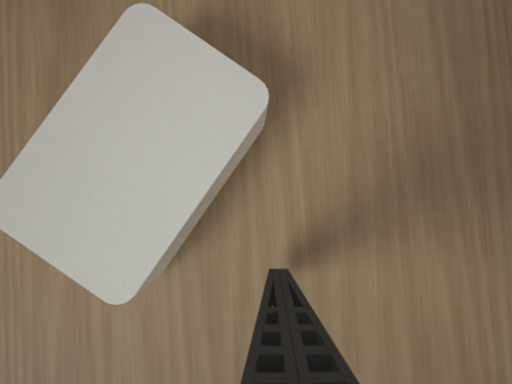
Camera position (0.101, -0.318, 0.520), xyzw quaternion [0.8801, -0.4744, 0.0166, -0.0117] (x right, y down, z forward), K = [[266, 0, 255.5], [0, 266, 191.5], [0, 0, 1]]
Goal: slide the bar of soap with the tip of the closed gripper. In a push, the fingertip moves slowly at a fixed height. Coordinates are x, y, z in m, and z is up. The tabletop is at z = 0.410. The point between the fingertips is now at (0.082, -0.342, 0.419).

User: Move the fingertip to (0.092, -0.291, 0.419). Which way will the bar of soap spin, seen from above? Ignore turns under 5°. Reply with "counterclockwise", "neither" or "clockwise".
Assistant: neither

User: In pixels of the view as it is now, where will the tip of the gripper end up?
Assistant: (176, 182)

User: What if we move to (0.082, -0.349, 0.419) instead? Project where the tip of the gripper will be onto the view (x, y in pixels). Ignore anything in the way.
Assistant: (292, 289)

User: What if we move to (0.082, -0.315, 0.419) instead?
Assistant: (217, 240)

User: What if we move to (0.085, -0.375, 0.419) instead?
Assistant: (356, 320)
